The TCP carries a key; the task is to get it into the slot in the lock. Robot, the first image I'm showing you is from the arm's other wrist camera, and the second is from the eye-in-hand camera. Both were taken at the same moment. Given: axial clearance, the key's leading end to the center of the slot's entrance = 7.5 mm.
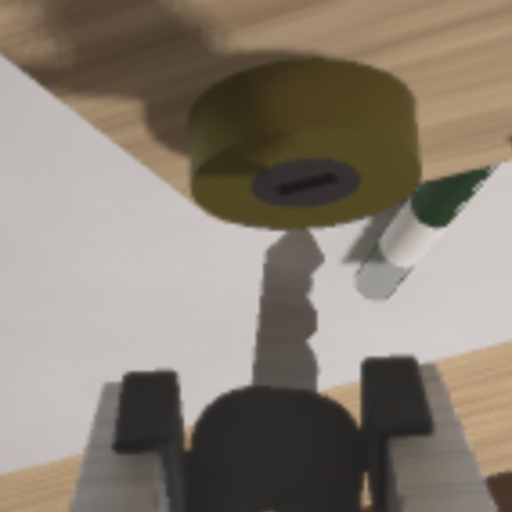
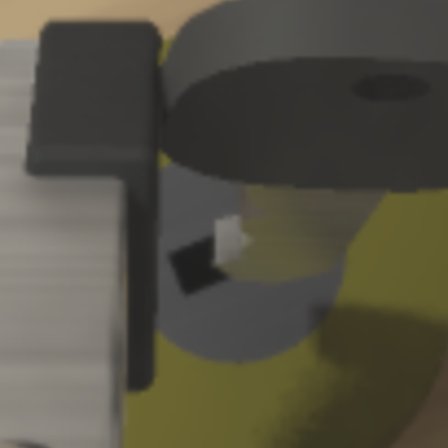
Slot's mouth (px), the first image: [305, 184]
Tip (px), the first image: [300, 233]
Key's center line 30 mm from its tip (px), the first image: [274, 480]
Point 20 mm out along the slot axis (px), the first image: [316, 338]
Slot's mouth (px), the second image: [235, 250]
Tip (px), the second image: [257, 260]
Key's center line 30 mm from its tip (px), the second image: [364, 92]
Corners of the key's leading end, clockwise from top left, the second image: [238, 237], [276, 239], [276, 282], [238, 281]
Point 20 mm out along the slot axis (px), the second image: [241, 164]
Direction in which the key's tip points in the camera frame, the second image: [-0.19, 0.51, 0.84]
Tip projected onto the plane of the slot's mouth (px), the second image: [254, 289]
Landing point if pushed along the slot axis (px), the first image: [296, 176]

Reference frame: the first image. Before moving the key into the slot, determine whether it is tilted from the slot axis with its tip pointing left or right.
Right

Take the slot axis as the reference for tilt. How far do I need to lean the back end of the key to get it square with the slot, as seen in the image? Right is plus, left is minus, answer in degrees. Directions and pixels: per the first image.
9.4°

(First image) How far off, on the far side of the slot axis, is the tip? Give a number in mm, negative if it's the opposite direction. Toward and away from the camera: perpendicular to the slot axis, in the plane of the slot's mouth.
-2.4

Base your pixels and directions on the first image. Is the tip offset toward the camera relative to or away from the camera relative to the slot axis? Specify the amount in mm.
Toward, 2.4 mm

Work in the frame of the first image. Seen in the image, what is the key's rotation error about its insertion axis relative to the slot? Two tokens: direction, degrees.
clockwise 23.3

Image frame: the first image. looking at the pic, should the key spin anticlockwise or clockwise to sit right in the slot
anticlockwise

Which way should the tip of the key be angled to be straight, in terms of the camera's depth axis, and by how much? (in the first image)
Away from the camera, 2.7°

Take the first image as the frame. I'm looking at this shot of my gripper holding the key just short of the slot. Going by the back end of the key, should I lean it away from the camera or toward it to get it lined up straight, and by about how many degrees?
Toward the camera, 2.7°
